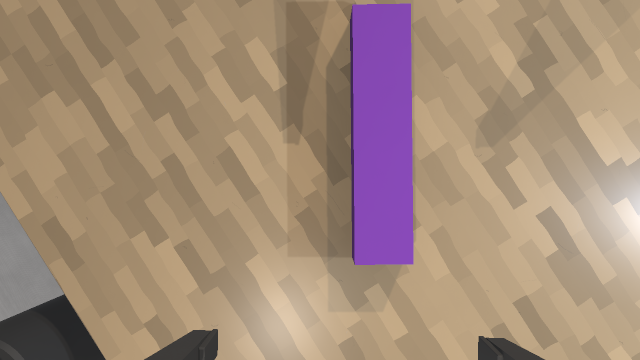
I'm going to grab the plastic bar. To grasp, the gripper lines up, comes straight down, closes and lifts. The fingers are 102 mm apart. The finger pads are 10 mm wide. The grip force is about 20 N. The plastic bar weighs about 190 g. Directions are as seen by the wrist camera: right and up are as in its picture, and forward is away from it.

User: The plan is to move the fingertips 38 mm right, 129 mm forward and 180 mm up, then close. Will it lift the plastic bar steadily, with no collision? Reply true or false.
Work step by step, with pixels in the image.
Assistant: Open fingertips: [317, 29] and [450, 31]
Their height above the table: 16 mm
Way in: clear.
The fingers overlap it by 10 mm from their tips.
Width at the pads: 42 mm
Once gripped, the pads press on it head-on.
Weight: about 190 g
Center of mass: [380, 136], 81 mm horizontally from the middle of where it's gripped
The pads can hold that.
Answer: true

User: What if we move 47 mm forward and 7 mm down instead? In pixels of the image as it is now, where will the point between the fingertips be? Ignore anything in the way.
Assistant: [340, 316]

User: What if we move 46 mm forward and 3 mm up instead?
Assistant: [340, 297]

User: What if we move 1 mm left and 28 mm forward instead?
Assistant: [339, 317]
